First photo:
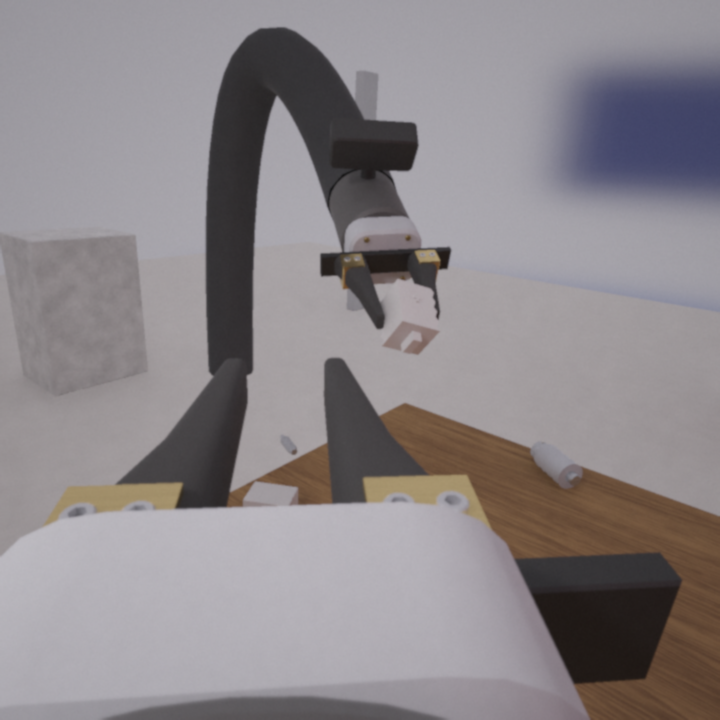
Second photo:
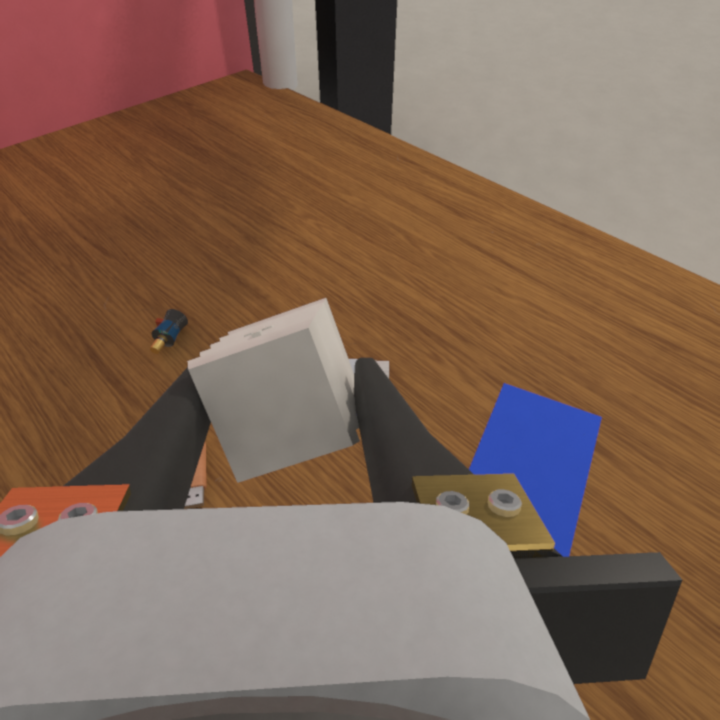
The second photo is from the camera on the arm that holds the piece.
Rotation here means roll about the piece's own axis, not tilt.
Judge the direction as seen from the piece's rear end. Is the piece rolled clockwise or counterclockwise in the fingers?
counterclockwise
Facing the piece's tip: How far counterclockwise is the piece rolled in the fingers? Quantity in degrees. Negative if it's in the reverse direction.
-20
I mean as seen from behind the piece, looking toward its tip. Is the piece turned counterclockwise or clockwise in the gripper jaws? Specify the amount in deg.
counterclockwise, 20°
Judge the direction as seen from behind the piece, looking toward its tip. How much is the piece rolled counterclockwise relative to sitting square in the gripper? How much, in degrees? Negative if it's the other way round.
20
